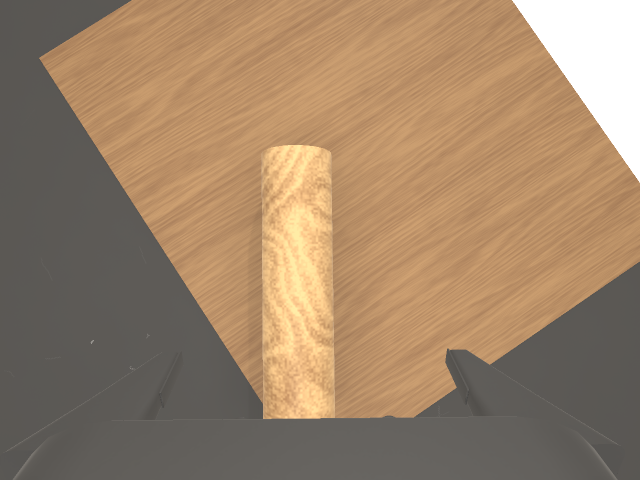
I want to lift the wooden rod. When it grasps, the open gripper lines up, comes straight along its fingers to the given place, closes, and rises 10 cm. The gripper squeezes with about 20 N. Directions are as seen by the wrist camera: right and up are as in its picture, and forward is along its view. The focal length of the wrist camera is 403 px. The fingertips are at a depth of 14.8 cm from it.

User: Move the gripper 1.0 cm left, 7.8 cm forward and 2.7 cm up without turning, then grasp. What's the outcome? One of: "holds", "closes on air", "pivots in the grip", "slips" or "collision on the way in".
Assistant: holds

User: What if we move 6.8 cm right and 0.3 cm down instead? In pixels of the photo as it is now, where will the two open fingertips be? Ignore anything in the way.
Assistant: [367, 364] and [628, 362]

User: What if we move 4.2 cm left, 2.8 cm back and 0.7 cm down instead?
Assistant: [11, 409] and [336, 406]
